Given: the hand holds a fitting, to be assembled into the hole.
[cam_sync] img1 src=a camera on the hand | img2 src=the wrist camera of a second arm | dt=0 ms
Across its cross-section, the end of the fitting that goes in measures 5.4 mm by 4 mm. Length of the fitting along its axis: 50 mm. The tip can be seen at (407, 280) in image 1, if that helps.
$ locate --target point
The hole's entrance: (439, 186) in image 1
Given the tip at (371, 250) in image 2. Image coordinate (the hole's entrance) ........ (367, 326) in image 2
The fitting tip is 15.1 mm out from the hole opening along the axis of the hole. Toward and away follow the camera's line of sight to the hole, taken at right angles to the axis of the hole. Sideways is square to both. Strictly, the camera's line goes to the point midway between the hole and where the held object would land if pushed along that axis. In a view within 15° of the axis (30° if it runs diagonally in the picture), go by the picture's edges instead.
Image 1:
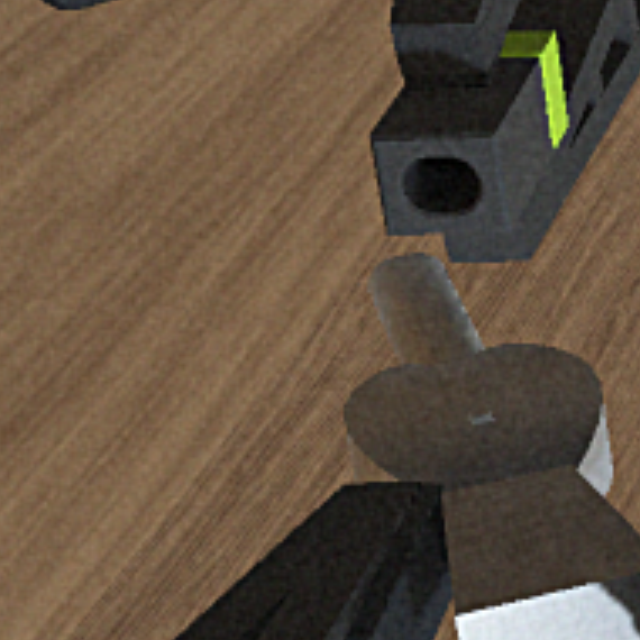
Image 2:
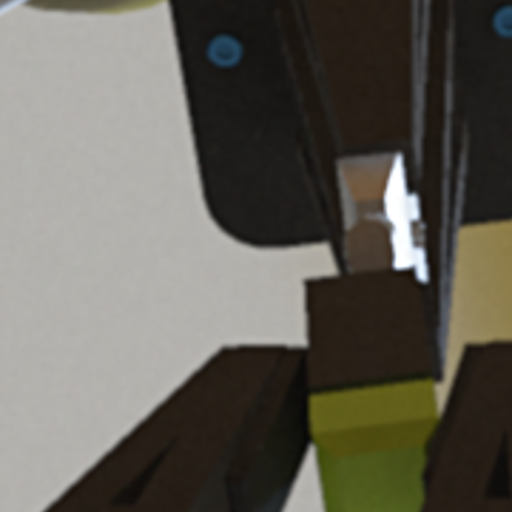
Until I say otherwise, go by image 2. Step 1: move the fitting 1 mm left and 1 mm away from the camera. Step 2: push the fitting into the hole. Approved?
No. That move goes the wrong way. Tilt the fitting's tail end 2.1° left and 23.5° toward the camera, pivoting on its tip. Shift the fitting 1 mm left and 1 mm toward the camera. Then push it straight in.

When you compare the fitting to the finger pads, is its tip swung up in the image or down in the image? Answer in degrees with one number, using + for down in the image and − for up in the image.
-23.5

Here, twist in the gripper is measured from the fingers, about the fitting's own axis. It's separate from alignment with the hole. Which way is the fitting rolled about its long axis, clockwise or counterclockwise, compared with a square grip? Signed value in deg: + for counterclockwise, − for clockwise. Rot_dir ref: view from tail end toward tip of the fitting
-0.3
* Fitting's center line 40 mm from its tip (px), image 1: (532, 555)
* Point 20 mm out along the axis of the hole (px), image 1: (370, 299)
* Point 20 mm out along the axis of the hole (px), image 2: (356, 213)
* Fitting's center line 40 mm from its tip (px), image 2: (383, 233)
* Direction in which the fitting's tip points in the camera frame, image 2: [0.17, 0.07, -0.98]
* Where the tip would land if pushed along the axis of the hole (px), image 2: (381, 338)
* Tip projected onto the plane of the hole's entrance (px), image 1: (456, 196)
